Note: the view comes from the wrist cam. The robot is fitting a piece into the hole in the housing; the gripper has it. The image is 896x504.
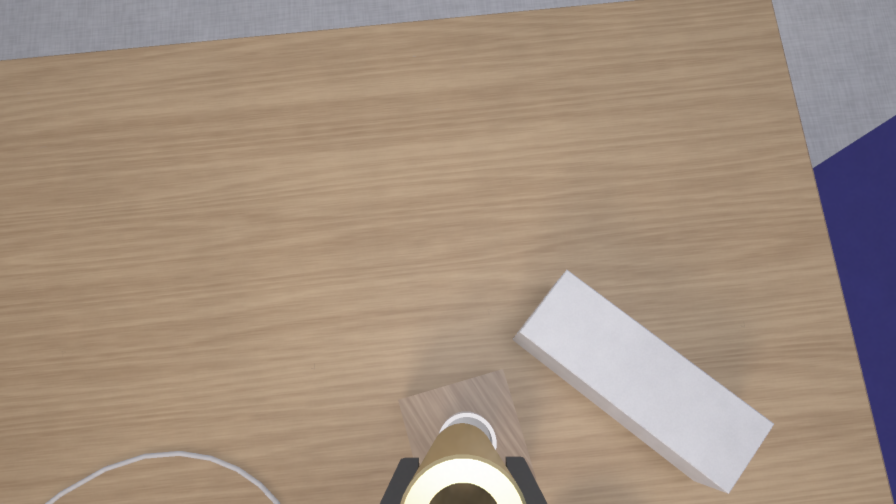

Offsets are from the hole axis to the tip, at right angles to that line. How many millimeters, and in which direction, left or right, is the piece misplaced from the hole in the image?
2.5 mm, left

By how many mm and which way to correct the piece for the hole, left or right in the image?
2.5 mm right
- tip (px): (462, 455)
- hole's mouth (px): (466, 443)
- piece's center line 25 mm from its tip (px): (462, 462)
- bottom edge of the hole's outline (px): (467, 470)
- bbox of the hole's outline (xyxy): [441, 417, 492, 470]
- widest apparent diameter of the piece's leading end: 65 px
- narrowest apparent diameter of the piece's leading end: 62 px
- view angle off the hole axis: 4°
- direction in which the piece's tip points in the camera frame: [0.02, 0.23, 0.97]
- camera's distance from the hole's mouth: 30.5 cm

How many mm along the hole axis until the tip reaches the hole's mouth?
Hard to tell from nearly end-on: roughly 58 to 90 mm. A look from the side would help.
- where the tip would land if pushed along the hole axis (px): (461, 442)
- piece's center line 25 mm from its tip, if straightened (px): (462, 462)
